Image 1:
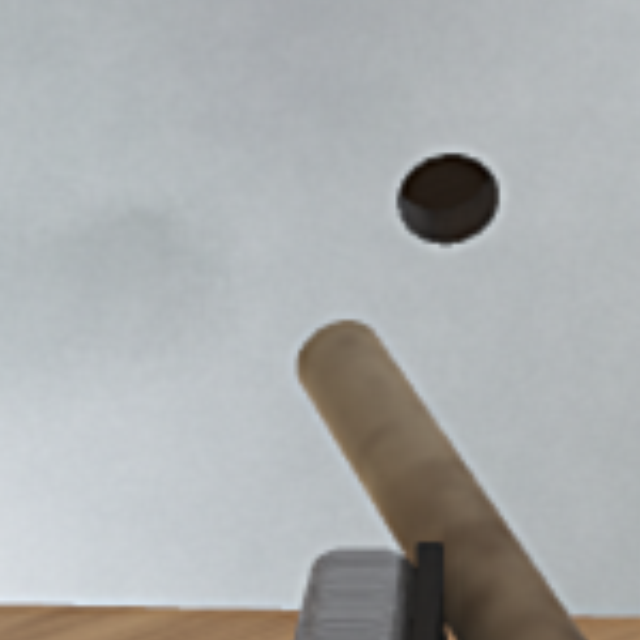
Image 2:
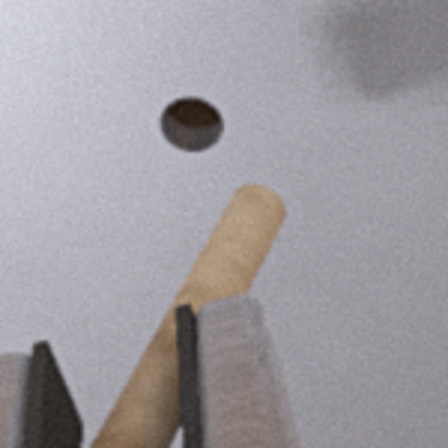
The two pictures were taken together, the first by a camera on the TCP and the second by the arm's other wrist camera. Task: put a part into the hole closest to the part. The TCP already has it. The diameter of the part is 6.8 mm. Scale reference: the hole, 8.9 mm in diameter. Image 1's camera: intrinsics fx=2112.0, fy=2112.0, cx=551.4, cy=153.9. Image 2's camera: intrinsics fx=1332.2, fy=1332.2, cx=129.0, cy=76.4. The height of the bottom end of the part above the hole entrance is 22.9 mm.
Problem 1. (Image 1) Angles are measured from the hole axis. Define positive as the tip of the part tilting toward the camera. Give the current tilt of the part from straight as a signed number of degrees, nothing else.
2.5
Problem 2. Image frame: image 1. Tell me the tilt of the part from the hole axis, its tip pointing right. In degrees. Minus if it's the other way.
-15.0
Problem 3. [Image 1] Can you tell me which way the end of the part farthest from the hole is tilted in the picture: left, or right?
Right
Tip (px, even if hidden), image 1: [336, 355]
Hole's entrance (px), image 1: [448, 199]
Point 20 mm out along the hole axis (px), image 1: [477, 321]
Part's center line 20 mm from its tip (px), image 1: [432, 504]
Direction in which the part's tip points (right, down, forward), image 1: [-0.41, -0.43, 0.81]
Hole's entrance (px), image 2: [191, 124]
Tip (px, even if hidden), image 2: [260, 204]
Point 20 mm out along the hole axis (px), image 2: [175, 207]
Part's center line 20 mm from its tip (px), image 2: [203, 311]
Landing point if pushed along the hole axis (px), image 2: [270, 108]
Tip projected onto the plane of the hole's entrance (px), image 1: [318, 211]
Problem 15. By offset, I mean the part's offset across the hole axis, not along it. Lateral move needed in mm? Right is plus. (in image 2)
-10.2 mm
